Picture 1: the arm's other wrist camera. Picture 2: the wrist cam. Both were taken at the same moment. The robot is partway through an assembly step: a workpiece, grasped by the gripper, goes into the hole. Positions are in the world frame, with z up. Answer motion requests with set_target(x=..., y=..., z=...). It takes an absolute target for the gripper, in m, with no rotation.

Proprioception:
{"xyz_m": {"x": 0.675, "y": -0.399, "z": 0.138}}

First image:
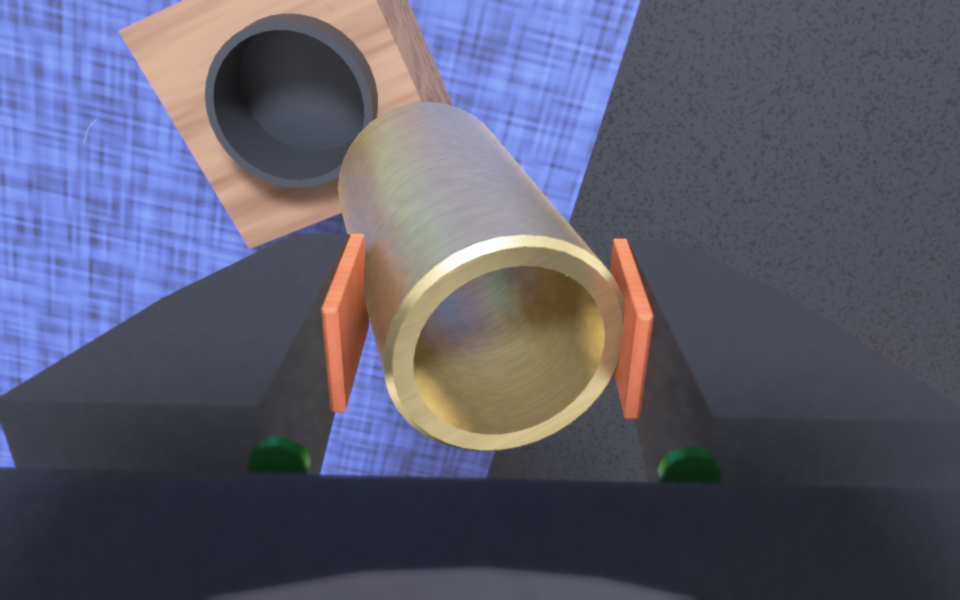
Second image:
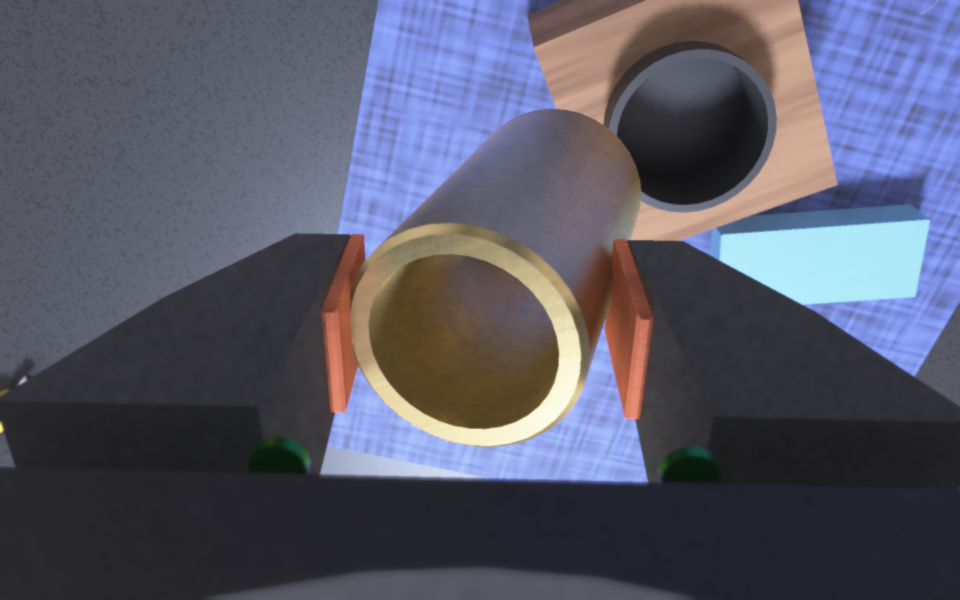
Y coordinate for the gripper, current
-0.399

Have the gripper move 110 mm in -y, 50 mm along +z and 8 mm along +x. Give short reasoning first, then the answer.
Now at {"x": 0.675, "y": -0.399, "z": 0.138}
Move by {"x": 0.008, "y": -0.110, "z": 0.050}
x: 0.675 + 0.008 = 0.683
y: -0.399 - 0.110 = -0.509
z: 0.138 + 0.050 = 0.188
=> set_target(x=0.683, y=-0.509, z=0.188)
